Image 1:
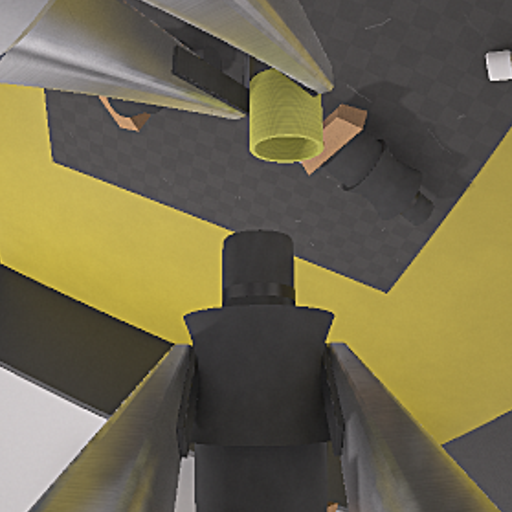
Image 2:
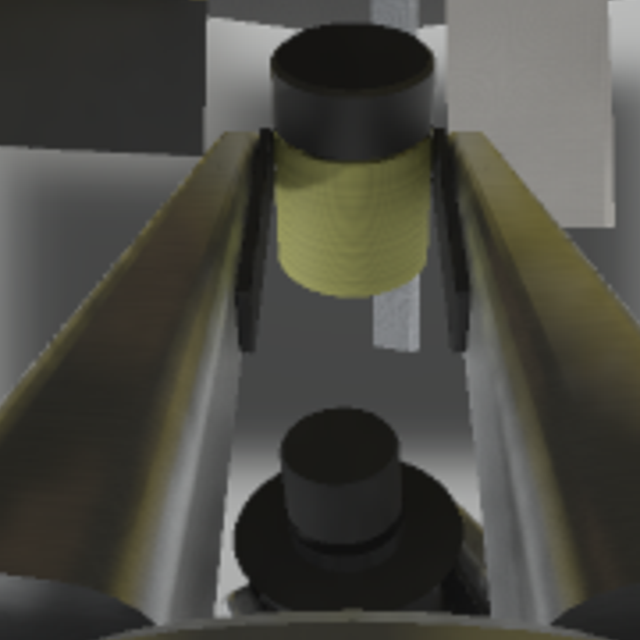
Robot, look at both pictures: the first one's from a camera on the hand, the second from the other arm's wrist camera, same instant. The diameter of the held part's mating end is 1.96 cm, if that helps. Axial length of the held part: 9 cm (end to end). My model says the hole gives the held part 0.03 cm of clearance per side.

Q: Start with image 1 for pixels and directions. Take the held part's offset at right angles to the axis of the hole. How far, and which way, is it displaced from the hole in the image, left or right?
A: 9 mm left
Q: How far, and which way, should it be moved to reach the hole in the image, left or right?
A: 9 mm right
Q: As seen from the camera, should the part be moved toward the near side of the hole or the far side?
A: far
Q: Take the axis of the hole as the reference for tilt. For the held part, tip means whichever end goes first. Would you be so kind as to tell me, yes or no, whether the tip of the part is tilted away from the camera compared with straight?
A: Yes
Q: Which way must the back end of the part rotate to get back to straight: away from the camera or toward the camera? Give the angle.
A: Away from the camera, 5°
